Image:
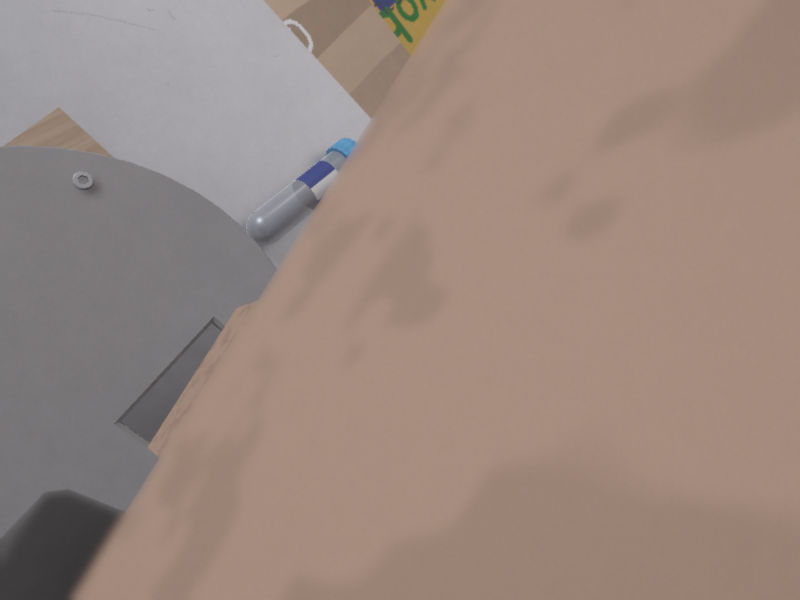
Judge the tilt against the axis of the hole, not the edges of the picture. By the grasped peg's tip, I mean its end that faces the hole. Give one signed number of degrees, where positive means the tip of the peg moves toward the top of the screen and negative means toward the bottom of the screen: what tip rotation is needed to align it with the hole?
2

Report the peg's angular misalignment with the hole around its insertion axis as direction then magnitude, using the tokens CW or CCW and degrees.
CCW 9

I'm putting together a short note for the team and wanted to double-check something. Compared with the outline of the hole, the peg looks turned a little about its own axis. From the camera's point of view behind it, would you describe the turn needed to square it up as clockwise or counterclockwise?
Clockwise

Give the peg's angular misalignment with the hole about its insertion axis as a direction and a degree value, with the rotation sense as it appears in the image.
anticlockwise 9 deg

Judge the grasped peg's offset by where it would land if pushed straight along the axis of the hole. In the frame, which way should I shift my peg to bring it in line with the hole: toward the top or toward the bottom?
bottom

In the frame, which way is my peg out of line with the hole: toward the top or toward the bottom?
top

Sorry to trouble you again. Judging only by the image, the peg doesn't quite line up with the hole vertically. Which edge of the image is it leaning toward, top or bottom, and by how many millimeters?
Top, 1.1 mm

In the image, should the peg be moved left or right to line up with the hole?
Left

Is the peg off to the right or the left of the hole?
It's off to the right.

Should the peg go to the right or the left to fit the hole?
It should go to the left.
